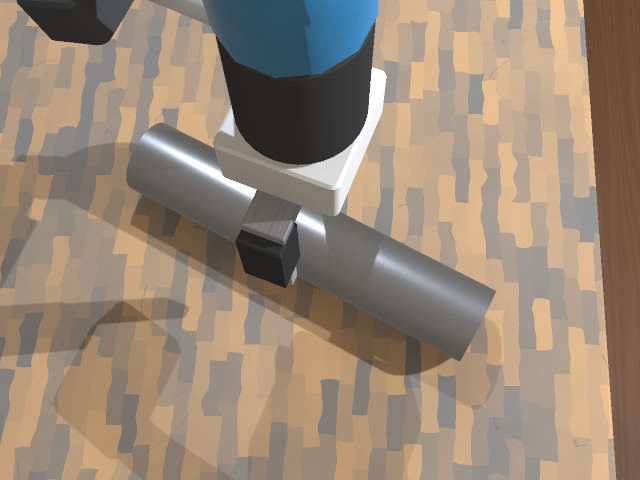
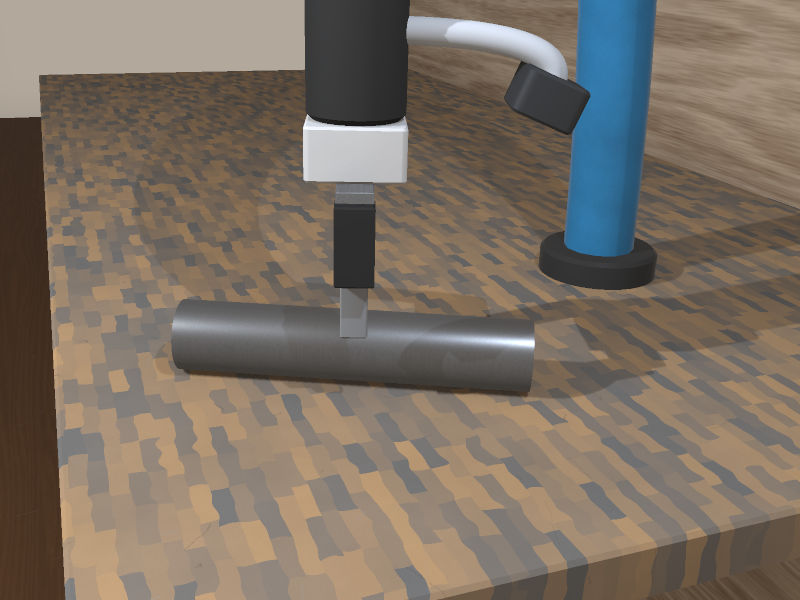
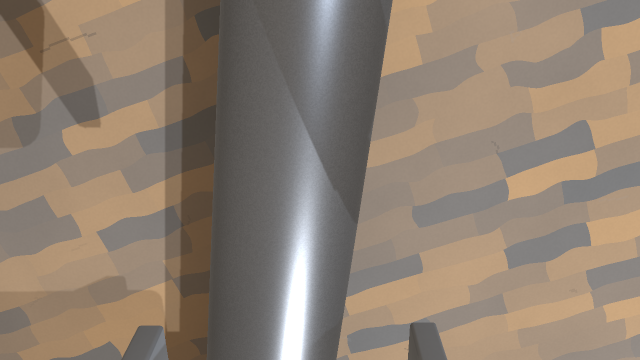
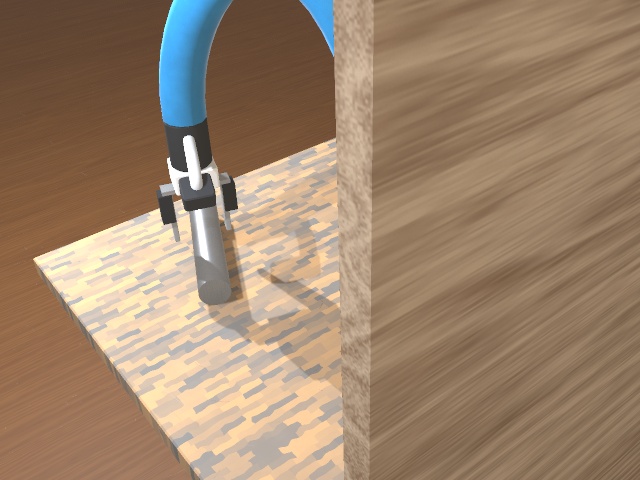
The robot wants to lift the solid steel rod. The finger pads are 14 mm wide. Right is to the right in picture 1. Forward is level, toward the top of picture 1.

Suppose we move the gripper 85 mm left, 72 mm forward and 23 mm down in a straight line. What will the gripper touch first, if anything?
The solid steel rod
